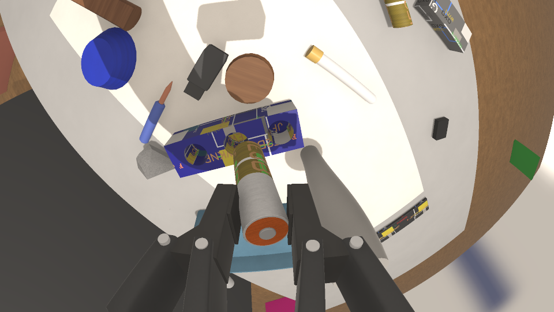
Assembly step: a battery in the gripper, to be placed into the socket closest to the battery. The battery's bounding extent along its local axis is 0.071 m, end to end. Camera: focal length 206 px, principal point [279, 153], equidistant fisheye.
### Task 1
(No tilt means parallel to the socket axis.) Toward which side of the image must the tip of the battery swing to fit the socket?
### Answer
Right

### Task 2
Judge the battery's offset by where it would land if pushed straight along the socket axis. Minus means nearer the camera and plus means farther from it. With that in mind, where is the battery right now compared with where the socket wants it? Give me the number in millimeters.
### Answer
-7.8 mm

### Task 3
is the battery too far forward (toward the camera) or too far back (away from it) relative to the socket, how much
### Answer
too far forward, 7.8 mm

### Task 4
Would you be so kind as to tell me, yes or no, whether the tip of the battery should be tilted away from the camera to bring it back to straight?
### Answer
No

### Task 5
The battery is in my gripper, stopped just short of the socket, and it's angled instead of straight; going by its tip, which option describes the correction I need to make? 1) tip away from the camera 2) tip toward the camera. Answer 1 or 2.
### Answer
2

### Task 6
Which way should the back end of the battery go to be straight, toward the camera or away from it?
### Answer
Away from the camera, by 2°.

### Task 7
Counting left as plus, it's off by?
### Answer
-9.6 mm
